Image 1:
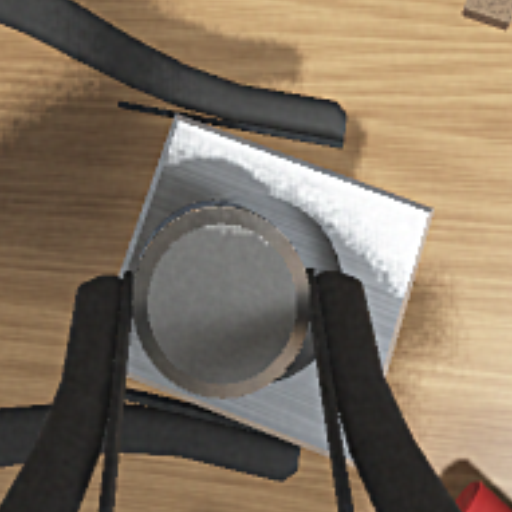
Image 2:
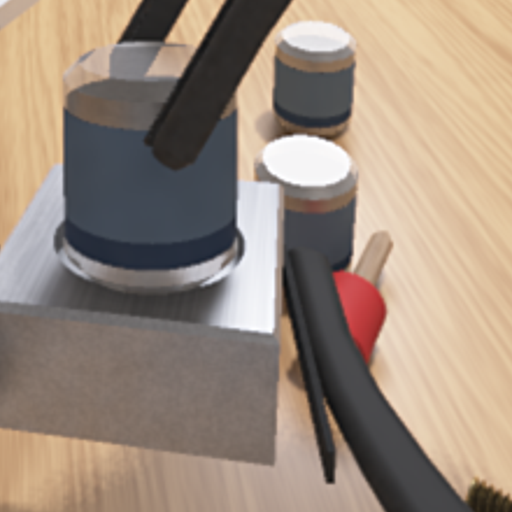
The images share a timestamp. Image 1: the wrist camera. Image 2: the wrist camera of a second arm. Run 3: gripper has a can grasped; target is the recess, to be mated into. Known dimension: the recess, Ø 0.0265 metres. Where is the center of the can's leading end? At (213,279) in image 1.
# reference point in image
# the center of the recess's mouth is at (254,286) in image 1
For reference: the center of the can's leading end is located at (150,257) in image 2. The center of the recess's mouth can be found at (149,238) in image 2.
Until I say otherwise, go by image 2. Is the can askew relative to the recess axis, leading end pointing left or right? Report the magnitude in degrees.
1° right
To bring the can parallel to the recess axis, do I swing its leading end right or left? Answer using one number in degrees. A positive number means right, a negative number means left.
-1
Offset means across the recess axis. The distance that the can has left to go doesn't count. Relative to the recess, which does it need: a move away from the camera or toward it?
away
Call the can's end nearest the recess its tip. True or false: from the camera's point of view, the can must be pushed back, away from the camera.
True
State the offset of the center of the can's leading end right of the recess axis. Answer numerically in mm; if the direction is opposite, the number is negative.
0.2
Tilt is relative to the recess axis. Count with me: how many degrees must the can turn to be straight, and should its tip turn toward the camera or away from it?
2 degrees, away from the camera.
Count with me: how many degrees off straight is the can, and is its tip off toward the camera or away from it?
2 degrees, toward the camera.
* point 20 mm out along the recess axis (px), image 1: (259,306)
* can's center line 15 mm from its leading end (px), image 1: (218,291)
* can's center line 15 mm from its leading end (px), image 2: (150,146)
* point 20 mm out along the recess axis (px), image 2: (152,98)
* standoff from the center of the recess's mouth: 0.6 mm
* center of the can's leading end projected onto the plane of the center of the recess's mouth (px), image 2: (150,261)
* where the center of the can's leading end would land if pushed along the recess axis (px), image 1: (213,279)
